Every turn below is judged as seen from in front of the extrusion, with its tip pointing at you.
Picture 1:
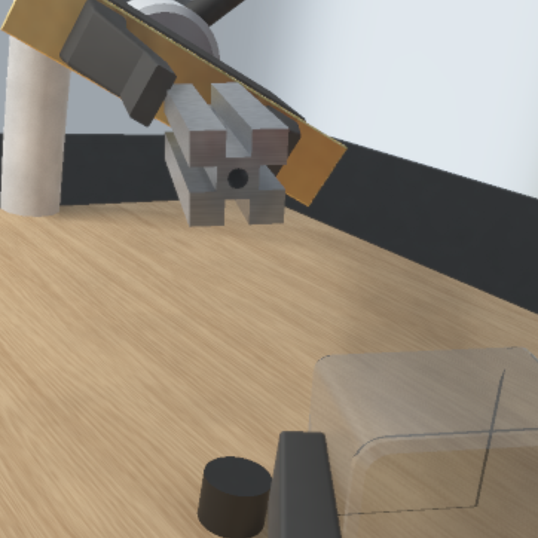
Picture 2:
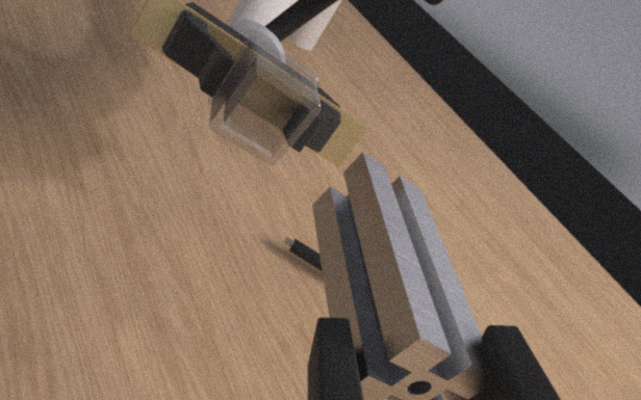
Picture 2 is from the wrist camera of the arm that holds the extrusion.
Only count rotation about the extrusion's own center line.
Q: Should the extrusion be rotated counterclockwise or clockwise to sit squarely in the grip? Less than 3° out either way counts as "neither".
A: clockwise
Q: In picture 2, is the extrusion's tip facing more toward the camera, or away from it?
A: away
